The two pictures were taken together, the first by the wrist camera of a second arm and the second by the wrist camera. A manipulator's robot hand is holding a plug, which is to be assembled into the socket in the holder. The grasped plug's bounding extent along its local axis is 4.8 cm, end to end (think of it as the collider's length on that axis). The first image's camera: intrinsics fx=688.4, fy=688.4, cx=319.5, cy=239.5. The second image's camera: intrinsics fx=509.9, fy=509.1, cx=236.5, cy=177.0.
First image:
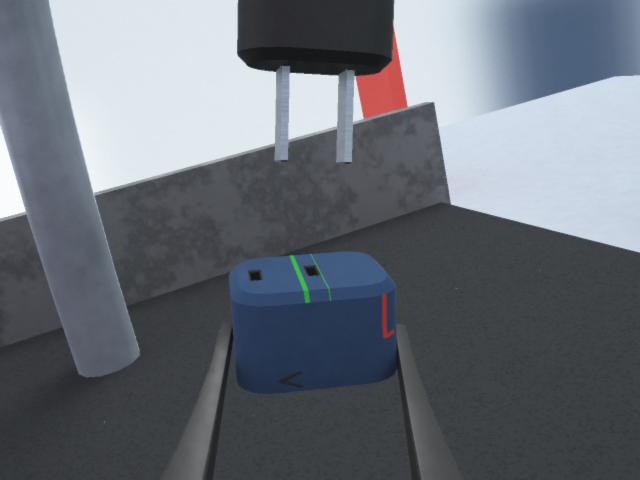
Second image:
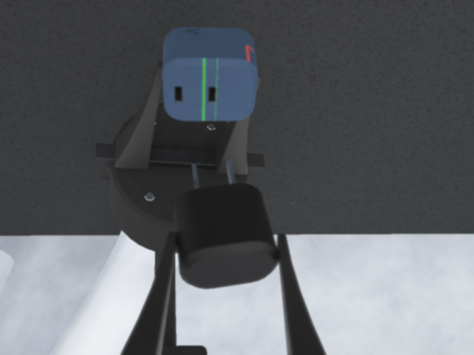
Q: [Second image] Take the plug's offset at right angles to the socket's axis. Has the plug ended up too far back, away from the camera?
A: Yes

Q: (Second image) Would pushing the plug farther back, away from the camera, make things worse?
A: Yes

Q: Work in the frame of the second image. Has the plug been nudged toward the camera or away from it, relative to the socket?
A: Away from it

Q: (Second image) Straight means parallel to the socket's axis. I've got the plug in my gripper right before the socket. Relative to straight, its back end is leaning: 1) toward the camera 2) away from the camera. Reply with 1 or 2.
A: 1

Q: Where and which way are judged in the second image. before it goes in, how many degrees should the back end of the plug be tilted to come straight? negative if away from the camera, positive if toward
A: -8.8°

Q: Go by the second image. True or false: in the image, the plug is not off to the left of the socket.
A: True

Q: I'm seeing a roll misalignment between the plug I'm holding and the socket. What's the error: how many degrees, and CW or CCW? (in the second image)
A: 5.0° CCW

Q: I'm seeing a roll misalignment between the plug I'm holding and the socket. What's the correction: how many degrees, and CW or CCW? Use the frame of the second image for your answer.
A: 5.0° CW

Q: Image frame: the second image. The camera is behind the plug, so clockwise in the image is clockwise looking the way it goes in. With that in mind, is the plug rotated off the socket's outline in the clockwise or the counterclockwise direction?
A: It's rotated off in the counterclockwise direction.

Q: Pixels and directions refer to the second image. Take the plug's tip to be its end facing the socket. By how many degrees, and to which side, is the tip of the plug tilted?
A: 5.2° to the left

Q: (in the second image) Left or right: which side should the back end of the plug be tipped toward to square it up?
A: Left

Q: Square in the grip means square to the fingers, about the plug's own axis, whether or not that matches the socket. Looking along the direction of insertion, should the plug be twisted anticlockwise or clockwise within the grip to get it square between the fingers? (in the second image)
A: clockwise

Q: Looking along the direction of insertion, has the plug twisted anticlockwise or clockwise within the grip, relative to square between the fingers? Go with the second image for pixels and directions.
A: anticlockwise

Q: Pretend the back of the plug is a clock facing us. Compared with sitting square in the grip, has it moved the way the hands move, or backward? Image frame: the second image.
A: It has moved backward, 4.0°.
